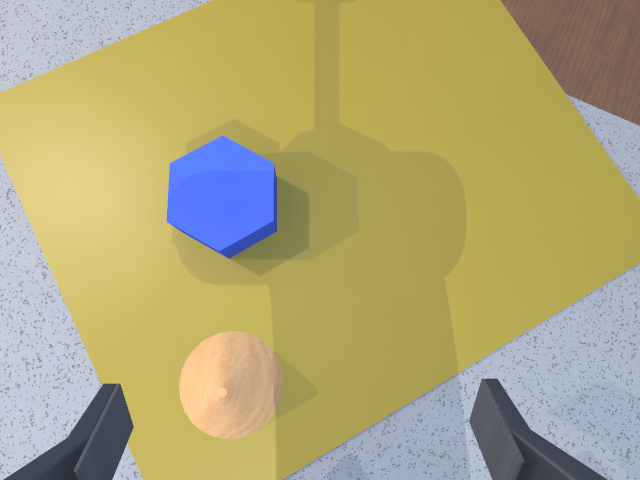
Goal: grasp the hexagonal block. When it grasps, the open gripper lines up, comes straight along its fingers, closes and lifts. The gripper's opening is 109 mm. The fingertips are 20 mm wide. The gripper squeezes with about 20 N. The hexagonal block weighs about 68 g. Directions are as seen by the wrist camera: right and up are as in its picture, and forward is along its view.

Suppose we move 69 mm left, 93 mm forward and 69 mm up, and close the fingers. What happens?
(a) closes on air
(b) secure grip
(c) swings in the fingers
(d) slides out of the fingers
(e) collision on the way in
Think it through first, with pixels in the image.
Open fingertips: (79, 207) and (283, 208)
Their height above the table: 23 mm
Way in: clear.
The fingers overlap it by 14 mm from their tips.
Width at the pads: 56 mm
Once gripped, the pads press on it head-on.
Weight: about 68 g
Center of mass: (226, 199)
The pads can hold that.
Answer: b

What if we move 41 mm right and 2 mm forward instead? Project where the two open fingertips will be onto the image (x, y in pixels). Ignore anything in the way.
(261, 403) and (599, 398)

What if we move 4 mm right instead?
(141, 405) and (488, 400)
